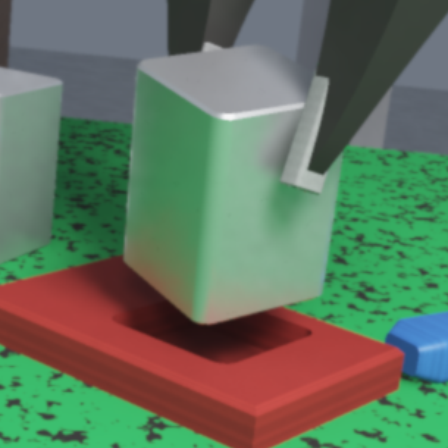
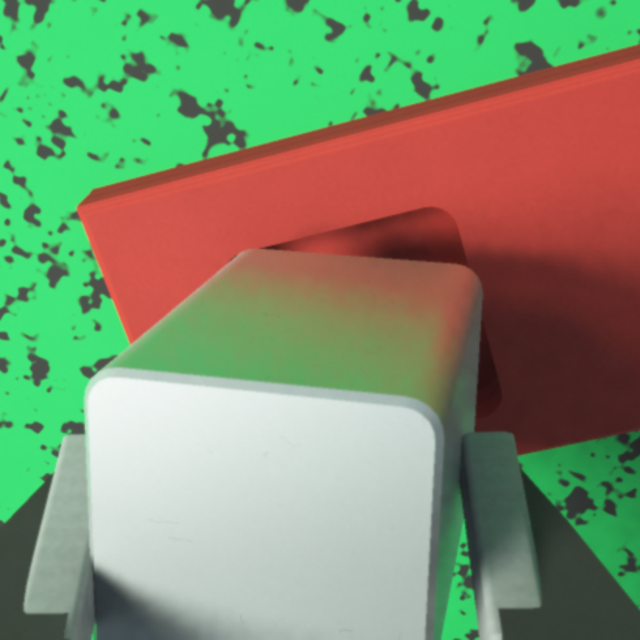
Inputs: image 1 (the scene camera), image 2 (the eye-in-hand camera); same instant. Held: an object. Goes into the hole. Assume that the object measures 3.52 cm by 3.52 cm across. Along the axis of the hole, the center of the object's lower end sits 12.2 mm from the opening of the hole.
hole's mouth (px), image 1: [212, 325]
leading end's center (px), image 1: [221, 277]
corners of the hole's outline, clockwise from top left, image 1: [104, 318], [201, 289], [319, 332], [225, 366]
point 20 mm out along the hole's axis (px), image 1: [222, 243]
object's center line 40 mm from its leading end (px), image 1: [239, 115]
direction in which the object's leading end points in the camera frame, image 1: [-0.08, 0.88, 0.47]
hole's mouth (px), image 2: [364, 337]
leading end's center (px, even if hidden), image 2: [352, 375]
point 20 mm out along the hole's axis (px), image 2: [357, 402]
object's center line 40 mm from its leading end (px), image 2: [278, 511]
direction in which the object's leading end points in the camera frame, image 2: [0.19, -0.24, 0.95]
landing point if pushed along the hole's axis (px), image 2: [356, 337]
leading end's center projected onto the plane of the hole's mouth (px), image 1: [215, 327]
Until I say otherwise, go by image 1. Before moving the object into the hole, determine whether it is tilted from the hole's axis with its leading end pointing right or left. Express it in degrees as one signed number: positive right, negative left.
0
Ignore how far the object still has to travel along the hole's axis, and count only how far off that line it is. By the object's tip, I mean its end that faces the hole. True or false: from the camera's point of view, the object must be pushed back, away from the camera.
True
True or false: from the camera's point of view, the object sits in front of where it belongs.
True
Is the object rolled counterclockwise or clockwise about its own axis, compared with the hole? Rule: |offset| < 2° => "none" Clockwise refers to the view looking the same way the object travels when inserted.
clockwise
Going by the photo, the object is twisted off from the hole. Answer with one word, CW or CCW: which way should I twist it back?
CCW
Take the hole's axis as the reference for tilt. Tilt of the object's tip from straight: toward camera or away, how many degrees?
Away, 10°
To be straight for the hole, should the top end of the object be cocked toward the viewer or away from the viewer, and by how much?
Away from the viewer, 10°
